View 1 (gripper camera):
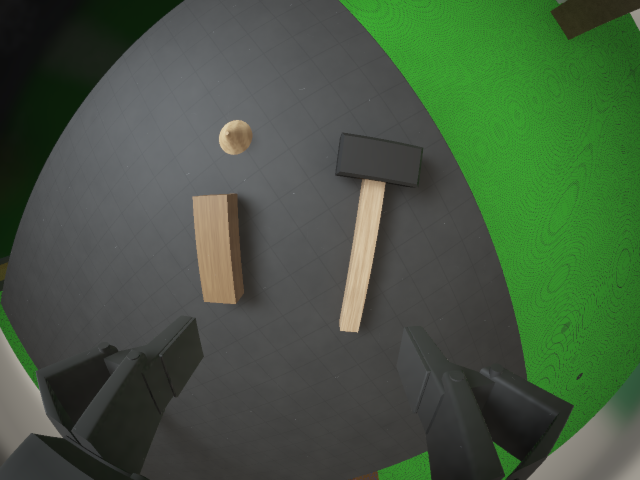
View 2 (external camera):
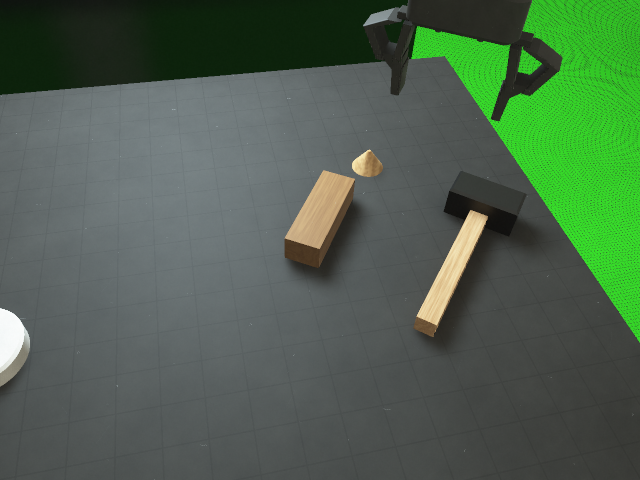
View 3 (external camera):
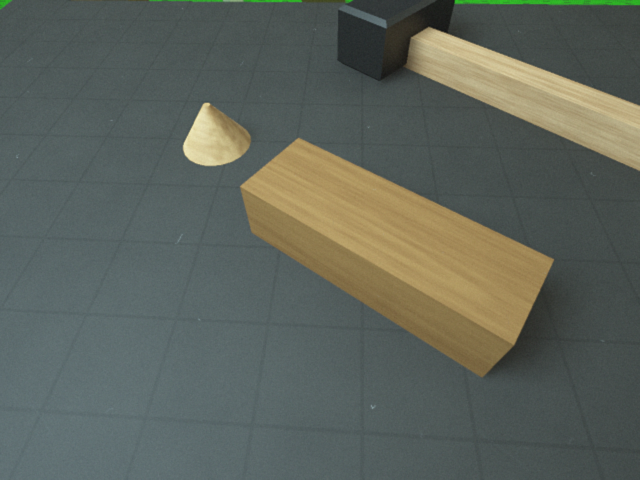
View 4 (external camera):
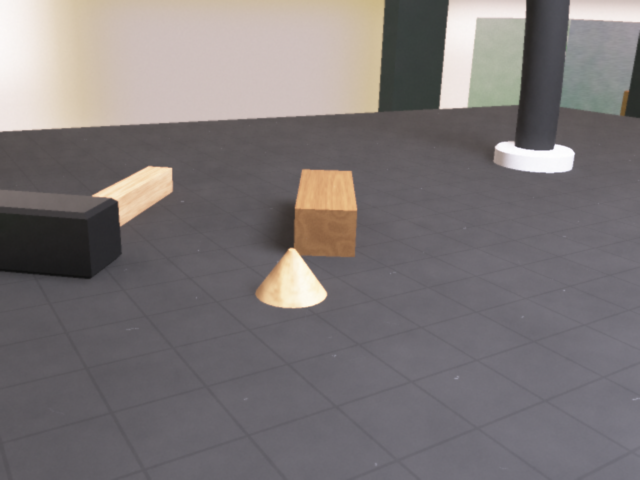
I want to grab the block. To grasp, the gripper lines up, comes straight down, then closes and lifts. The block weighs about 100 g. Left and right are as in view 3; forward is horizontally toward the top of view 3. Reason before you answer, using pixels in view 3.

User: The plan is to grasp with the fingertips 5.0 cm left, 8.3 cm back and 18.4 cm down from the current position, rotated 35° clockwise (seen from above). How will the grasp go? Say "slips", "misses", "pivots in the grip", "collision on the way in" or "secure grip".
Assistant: Open fingertips: [313, 242] and [487, 198]
Their height above the table: 2.1 cm
Way in: a finger hits the block at [305, 209].
Answer: collision on the way in
